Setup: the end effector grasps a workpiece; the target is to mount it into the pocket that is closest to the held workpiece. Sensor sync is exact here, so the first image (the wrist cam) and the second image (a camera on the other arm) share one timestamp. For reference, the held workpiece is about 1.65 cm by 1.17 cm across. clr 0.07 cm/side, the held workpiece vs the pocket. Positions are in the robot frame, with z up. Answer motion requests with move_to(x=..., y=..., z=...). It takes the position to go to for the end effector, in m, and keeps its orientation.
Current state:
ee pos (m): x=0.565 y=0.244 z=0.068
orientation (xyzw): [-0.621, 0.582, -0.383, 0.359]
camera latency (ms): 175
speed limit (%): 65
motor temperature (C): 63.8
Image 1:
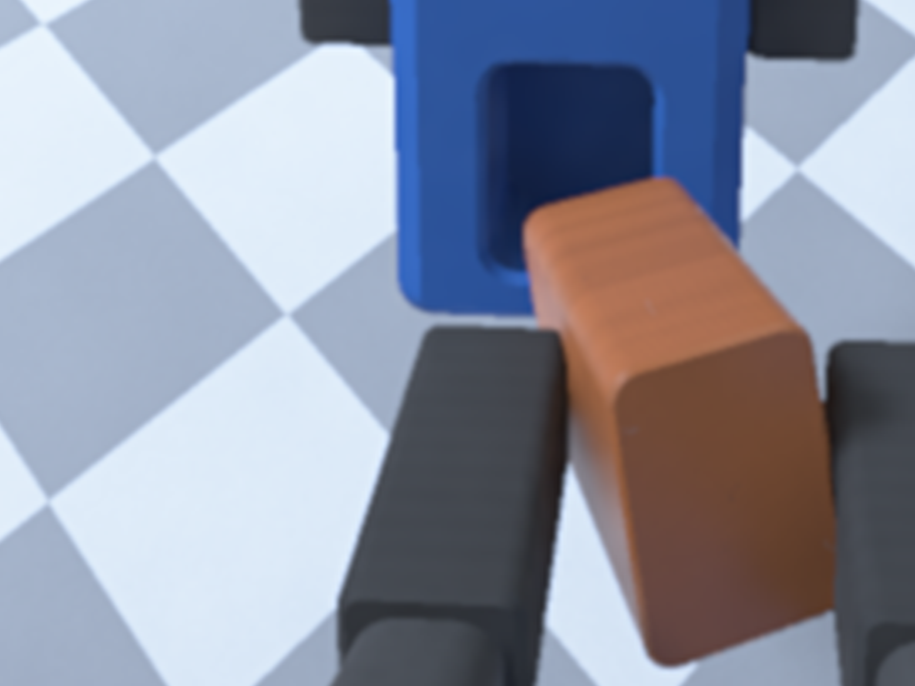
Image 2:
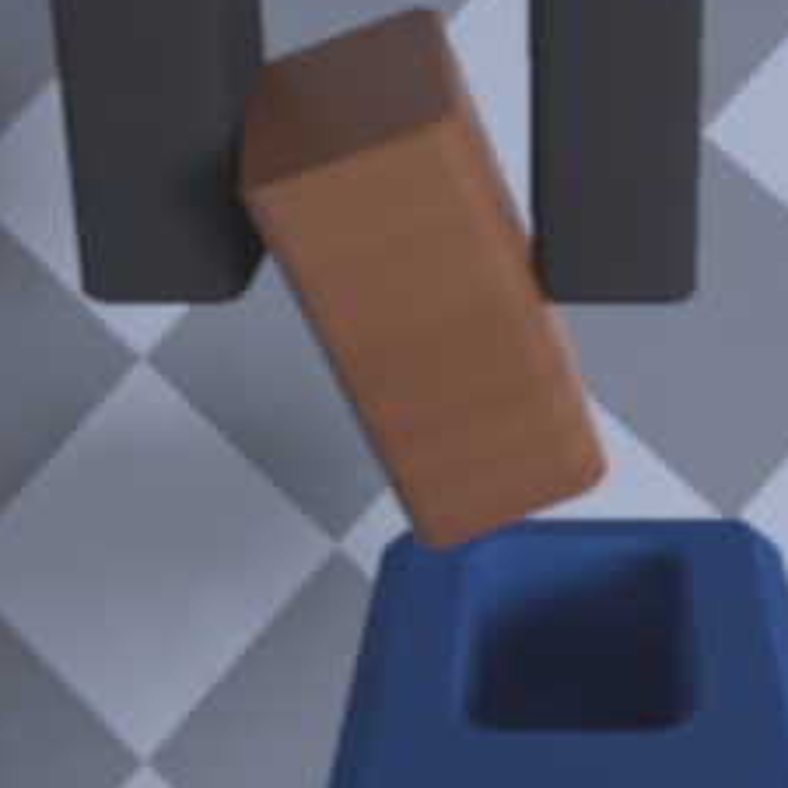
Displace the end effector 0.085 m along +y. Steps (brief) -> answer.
Now at x=0.565 y=0.244 z=0.068
Move by x=0.000 y=0.085 z=0.000
x: 0.565 + 0.000 = 0.565
y: 0.244 + 0.085 = 0.329
z: 0.068 + 0.000 = 0.068
So: move_to(x=0.565, y=0.329, z=0.068)
